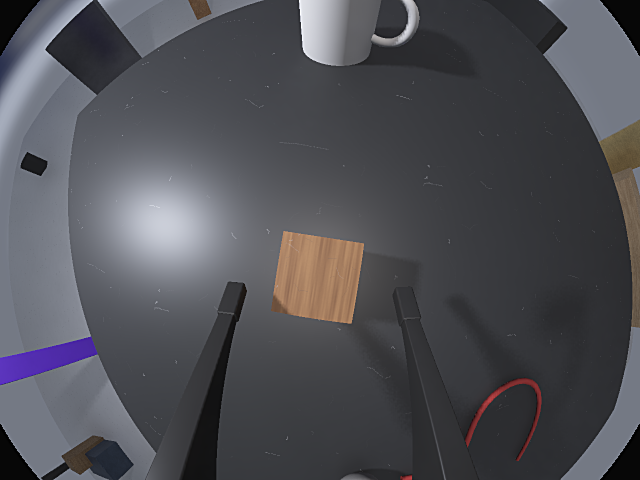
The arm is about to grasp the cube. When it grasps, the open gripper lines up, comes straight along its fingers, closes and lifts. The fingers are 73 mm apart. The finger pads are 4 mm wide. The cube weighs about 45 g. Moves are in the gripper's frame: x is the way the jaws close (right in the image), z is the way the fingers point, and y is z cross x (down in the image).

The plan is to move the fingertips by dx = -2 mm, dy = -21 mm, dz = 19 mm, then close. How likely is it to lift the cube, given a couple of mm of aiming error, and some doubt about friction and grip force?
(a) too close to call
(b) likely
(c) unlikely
c
